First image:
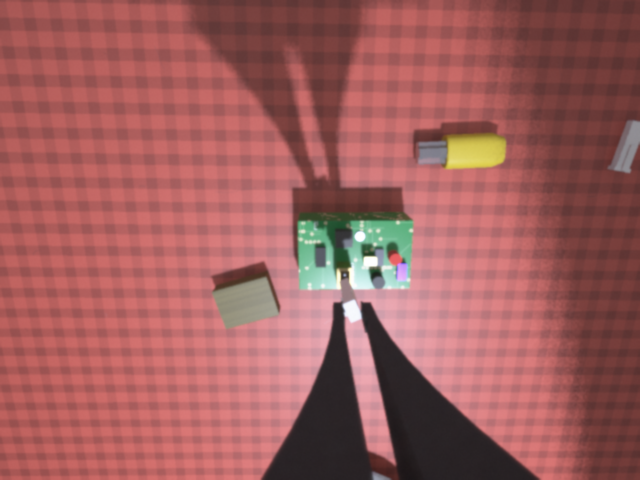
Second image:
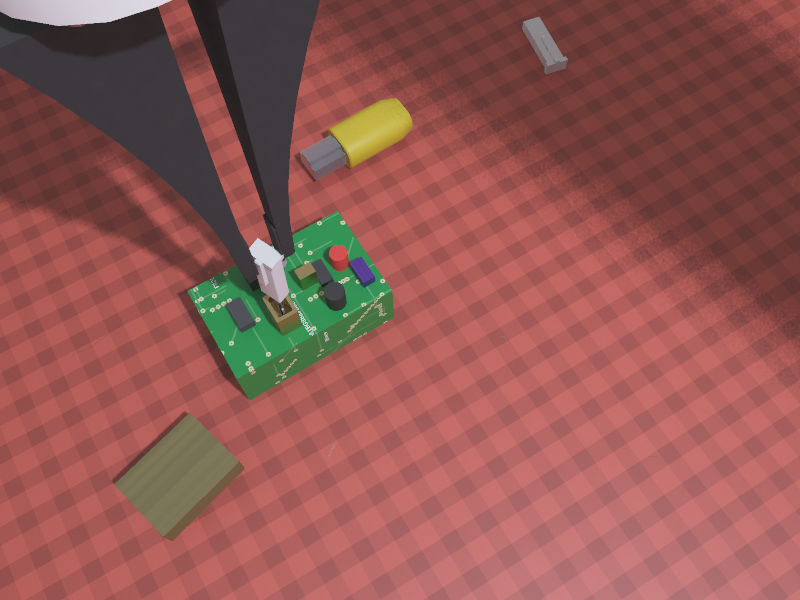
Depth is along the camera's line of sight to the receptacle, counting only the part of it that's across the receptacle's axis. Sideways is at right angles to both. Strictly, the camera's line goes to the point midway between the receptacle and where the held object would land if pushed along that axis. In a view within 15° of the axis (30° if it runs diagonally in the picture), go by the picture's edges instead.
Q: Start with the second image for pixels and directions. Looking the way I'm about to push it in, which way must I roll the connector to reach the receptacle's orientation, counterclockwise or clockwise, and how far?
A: Clockwise, 24°.
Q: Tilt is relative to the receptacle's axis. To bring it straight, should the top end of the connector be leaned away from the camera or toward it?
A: Lean it 2 degrees away from the camera.
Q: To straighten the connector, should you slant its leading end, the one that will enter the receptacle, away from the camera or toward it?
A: toward
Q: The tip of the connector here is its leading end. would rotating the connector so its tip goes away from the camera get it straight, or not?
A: no
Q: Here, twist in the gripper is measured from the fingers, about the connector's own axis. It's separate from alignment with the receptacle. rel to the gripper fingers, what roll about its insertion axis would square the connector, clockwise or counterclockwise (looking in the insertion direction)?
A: clockwise
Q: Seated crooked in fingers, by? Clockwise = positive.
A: -24°
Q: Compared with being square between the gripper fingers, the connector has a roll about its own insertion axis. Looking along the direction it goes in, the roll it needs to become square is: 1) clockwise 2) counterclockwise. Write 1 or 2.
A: 1
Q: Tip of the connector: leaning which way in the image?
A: Left
